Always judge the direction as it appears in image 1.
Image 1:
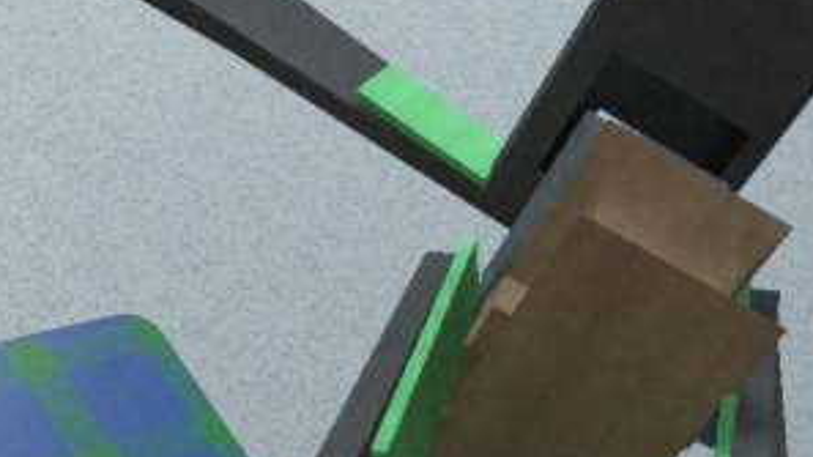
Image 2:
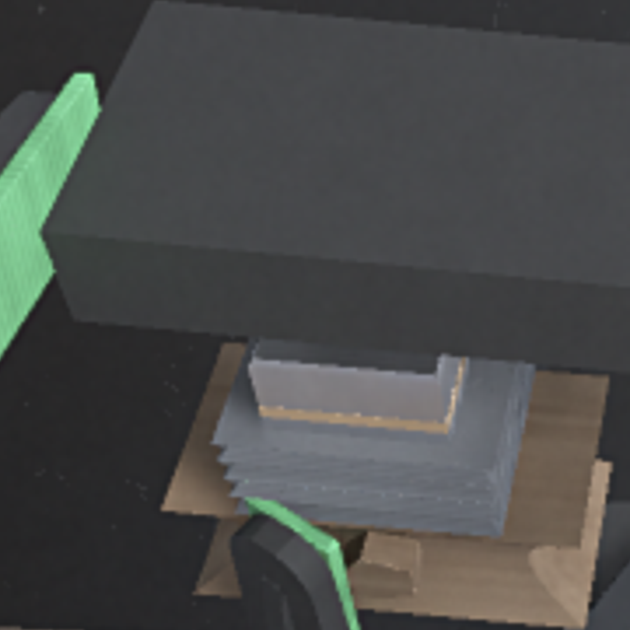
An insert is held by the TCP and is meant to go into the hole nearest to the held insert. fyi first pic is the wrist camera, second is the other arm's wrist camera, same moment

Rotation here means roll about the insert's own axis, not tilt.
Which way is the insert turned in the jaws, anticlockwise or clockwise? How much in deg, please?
clockwise, 28°
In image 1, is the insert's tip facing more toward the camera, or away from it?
away
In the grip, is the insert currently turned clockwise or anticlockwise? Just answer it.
clockwise
